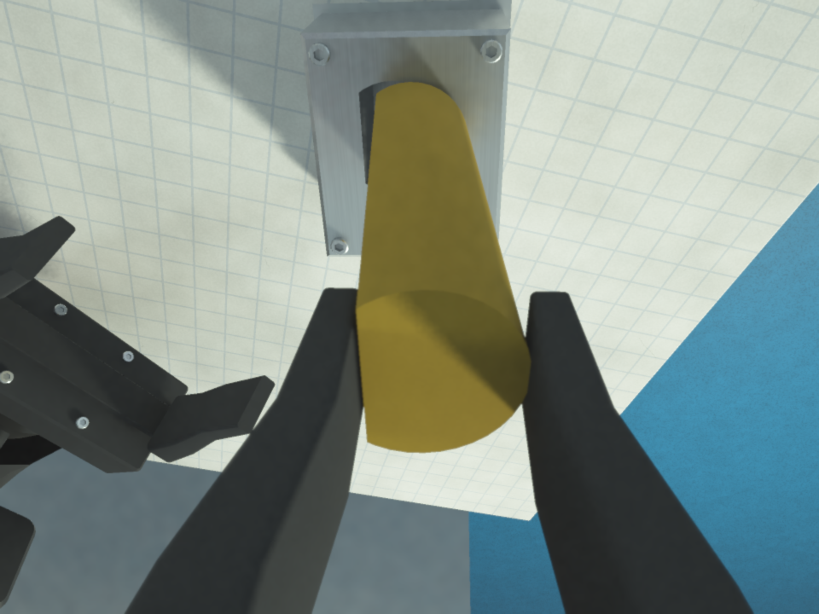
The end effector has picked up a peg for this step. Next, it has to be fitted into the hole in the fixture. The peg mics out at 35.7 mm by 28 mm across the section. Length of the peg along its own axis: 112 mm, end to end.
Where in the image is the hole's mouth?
x=394, y=139
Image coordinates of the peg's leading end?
x=410, y=140
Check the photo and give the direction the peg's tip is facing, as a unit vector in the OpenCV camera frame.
[-0.02, -0.58, 0.82]
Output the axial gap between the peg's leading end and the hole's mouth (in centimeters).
0.15 cm
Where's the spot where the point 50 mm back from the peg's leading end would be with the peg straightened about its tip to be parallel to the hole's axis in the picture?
x=399, y=207
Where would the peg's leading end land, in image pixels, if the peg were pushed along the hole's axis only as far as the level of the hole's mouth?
x=411, y=138
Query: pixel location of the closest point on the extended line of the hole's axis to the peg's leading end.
x=394, y=141
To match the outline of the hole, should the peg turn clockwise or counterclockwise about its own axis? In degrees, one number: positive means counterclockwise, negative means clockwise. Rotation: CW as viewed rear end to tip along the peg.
1
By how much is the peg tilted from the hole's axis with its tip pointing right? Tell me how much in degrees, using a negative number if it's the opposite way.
-4
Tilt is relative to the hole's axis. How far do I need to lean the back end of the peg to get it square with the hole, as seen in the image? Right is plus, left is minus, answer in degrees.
-4°
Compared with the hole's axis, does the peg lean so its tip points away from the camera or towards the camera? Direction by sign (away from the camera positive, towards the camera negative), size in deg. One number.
0
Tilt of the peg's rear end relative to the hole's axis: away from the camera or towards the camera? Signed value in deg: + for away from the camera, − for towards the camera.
0
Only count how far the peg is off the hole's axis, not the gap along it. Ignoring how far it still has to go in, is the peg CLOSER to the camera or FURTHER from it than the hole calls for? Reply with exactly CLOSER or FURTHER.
CLOSER
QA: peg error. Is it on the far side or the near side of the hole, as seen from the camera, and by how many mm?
Near side, 1.4 mm
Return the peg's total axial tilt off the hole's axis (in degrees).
4°
